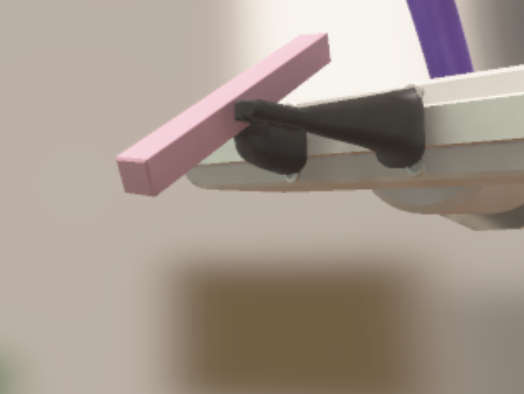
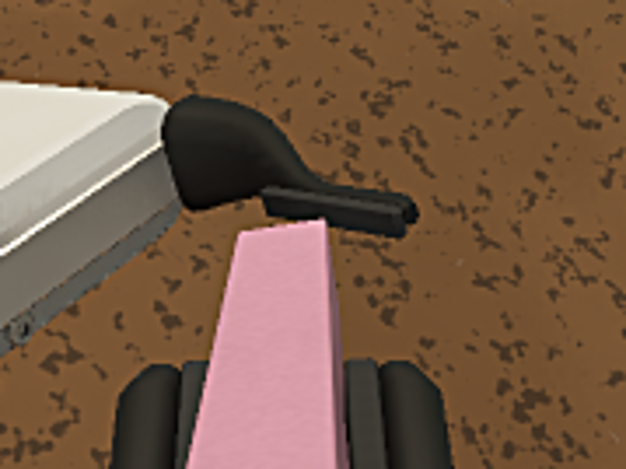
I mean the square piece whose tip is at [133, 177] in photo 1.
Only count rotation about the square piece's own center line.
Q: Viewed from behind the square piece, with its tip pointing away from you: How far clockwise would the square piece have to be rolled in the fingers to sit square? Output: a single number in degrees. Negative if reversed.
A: 8.1
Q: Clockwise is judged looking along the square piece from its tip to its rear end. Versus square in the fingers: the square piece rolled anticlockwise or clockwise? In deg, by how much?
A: 8.1 degrees clockwise
